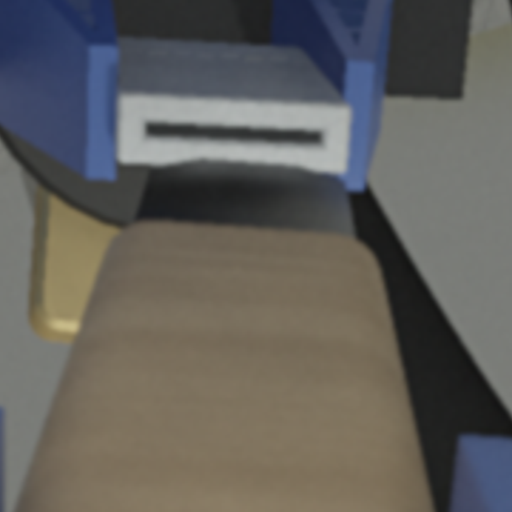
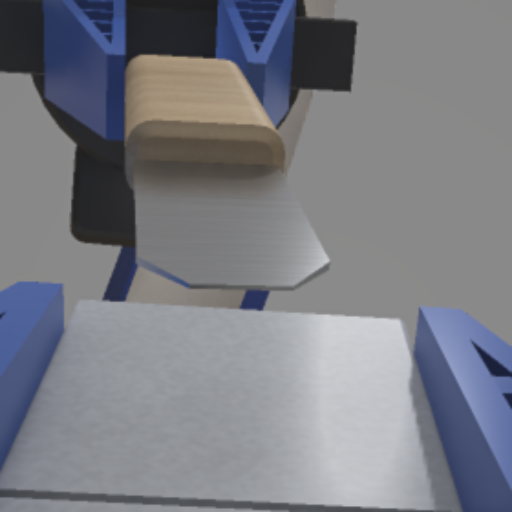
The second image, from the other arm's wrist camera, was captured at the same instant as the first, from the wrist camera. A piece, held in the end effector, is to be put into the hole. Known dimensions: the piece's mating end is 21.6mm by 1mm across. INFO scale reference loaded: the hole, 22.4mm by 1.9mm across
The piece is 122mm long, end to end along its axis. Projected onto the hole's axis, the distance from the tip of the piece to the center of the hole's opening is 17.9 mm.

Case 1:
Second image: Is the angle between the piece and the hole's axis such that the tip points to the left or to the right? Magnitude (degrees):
right, 7 degrees

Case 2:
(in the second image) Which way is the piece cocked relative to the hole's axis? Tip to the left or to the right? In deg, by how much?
right, 7 degrees
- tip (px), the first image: [248, 163]
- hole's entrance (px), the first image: [235, 134]
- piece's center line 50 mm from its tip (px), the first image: [242, 280]
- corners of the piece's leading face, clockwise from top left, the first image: [201, 157], [296, 164], [296, 169], [201, 162]
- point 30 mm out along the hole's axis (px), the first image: [262, 190]
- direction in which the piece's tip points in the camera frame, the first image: [-0.04, -0.41, 0.91]
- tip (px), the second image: [241, 287]
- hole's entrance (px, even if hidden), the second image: [240, 352]
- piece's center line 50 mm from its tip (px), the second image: [208, 171]
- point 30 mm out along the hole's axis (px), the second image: [246, 249]
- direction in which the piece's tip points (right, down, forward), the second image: [0.16, 0.41, -0.90]
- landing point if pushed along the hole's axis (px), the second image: [237, 354]
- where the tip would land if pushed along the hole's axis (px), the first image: [233, 131]

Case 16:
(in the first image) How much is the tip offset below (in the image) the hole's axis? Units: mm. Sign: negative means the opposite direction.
0
